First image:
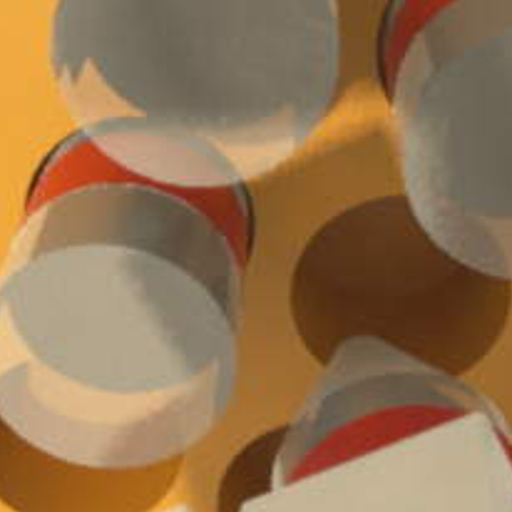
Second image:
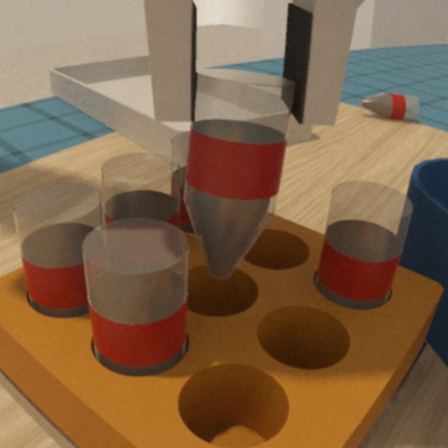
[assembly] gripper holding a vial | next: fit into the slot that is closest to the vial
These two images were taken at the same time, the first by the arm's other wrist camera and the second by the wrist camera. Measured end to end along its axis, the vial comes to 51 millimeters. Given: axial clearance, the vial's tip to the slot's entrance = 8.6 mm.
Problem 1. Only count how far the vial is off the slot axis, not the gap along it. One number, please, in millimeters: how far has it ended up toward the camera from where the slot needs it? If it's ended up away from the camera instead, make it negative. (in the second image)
+5.2 mm
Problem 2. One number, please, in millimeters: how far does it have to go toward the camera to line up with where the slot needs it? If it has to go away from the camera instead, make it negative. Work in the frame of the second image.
-5.2 mm
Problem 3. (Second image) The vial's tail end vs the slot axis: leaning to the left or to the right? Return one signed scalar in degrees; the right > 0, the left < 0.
3.8
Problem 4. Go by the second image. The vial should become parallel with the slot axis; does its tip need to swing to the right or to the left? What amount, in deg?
Right, 3.8 degrees
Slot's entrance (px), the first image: [401, 297]
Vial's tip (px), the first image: [360, 358]
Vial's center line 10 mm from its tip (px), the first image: [376, 413]
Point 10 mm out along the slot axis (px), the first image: [407, 343]
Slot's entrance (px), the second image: [215, 288]
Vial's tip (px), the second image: [219, 274]
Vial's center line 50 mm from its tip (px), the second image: [245, 78]
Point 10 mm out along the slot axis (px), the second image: [217, 258]
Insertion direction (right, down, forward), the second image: [0.00, 0.86, 0.51]
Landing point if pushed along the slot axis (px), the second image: [217, 300]
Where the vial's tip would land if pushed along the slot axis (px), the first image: [357, 317]
